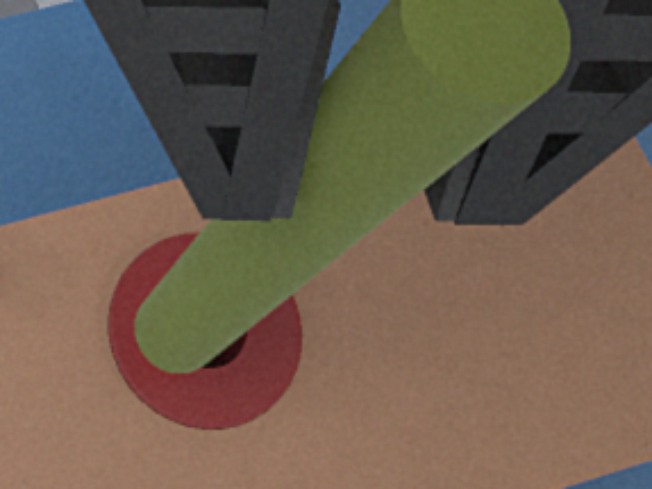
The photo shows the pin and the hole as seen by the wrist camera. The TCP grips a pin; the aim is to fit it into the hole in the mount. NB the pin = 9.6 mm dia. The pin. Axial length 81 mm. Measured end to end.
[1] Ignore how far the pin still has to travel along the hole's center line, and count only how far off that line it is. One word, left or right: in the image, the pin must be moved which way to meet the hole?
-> right
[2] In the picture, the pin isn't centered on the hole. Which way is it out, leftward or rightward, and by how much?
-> Leftward, 5 mm
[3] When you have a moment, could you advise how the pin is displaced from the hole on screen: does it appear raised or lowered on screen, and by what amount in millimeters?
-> Lowered, 3 mm
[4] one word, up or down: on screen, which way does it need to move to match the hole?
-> up
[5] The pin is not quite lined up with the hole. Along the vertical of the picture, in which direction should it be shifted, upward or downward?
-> Upward
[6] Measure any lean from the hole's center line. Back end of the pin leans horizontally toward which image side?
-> Right
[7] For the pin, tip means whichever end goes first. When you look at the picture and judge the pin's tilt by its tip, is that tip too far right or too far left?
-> The tip is too far left.
